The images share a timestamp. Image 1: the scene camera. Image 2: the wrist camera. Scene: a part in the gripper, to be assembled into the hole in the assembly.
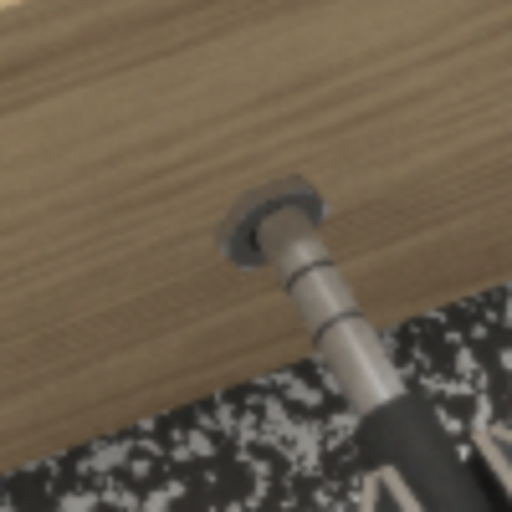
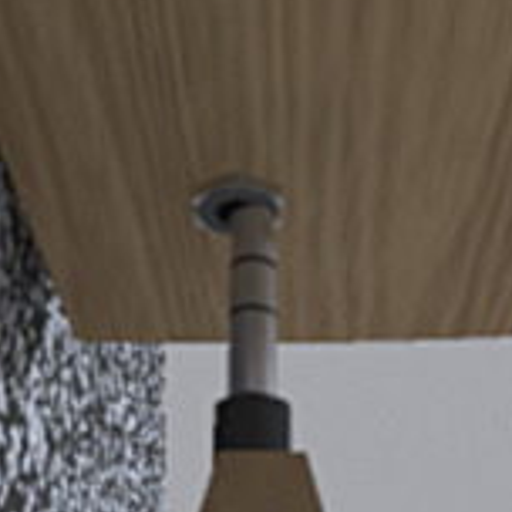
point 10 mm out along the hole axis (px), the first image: [312, 296]
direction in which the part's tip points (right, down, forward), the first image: [-0.42, -0.84, 0.34]
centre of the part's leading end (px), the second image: [253, 213]
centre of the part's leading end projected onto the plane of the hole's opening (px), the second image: [253, 212]
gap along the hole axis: 0.2 mm
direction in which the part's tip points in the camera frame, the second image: [0.01, -0.78, 0.63]
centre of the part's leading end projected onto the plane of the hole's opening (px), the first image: [275, 218]
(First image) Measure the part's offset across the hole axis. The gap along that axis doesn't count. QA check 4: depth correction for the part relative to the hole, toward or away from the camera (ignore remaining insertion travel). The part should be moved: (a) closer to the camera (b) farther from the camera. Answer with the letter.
b
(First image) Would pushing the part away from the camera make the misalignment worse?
No
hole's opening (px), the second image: [237, 212]
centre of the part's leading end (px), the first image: [276, 219]
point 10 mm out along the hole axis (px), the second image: [236, 272]
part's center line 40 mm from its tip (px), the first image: [430, 491]
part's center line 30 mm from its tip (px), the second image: [252, 407]
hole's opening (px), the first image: [274, 229]
